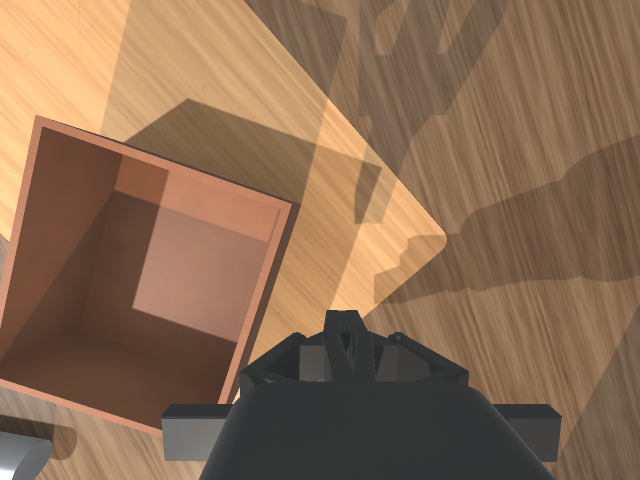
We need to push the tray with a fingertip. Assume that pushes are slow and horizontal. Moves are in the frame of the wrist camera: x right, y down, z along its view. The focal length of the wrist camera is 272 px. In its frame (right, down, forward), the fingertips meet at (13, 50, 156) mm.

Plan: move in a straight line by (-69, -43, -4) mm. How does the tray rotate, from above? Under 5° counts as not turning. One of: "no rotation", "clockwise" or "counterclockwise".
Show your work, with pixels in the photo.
The push goes from (341, 326) to (217, 252).
In the photo, it goes mostly left.
The center of mass is at (168, 277). Projected to the push's height, it's at (154, 284).
The push's line passes above the center of mass.
Pushing left, above the center of mass, turns it counterclockwise.
Answer: counterclockwise

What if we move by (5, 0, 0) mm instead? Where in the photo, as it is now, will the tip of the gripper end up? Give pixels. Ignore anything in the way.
(350, 326)

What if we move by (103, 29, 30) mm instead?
(488, 355)

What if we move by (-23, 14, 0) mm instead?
(301, 350)

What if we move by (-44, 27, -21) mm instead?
(255, 395)
